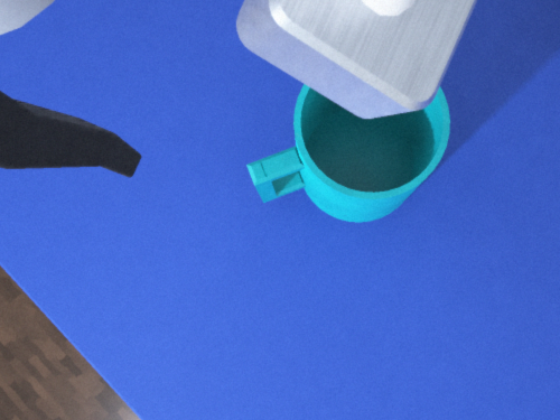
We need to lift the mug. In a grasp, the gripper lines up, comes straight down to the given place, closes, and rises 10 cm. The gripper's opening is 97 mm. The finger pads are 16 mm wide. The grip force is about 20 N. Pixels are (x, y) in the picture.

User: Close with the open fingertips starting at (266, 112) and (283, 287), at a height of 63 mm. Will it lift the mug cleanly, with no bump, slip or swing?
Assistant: Yes
